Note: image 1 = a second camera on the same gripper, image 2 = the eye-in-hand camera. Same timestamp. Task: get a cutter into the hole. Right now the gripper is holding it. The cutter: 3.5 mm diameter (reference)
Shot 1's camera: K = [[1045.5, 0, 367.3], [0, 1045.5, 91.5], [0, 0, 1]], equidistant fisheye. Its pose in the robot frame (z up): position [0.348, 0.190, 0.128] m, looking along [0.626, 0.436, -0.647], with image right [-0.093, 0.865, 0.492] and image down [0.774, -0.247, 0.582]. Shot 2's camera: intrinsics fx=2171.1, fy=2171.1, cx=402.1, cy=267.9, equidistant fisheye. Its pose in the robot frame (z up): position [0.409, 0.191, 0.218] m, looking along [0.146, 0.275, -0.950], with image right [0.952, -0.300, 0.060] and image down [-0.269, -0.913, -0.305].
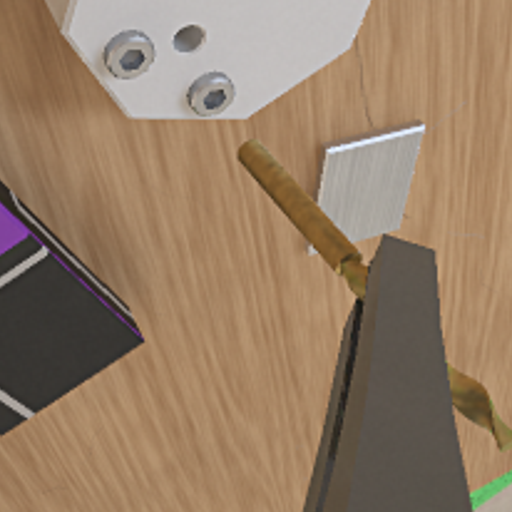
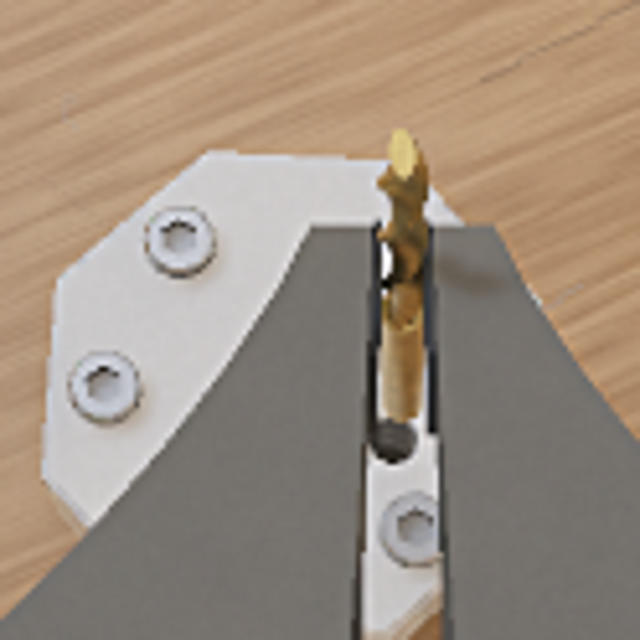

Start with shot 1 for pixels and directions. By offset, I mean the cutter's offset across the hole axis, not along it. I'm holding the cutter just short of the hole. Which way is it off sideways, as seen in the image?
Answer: Left.
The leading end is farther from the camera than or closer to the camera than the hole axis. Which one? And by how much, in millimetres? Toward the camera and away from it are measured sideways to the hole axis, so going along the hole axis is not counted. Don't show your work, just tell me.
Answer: 2 mm closer
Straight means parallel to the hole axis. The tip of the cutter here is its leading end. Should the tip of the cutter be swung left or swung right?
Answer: It should be swung right.
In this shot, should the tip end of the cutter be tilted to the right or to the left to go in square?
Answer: It should be tilted to the right.
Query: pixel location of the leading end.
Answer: (248, 149)
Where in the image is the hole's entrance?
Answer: (189, 40)
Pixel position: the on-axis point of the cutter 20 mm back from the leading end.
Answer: (340, 254)
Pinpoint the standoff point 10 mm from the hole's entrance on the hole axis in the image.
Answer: (217, 82)
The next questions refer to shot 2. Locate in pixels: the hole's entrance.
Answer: (393, 440)
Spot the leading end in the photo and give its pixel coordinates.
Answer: (402, 403)
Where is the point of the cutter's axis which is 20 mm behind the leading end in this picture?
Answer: (402, 318)
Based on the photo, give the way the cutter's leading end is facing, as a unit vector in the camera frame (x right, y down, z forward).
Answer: [0.00, 0.37, 0.93]
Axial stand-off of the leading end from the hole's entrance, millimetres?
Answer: 25 mm
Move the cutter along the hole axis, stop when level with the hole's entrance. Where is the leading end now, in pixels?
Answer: (386, 468)
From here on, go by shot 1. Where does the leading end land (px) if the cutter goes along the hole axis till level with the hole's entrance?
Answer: (172, 35)
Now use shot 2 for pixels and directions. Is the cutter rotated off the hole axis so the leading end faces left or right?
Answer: Right
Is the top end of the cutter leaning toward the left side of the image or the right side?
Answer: Left side
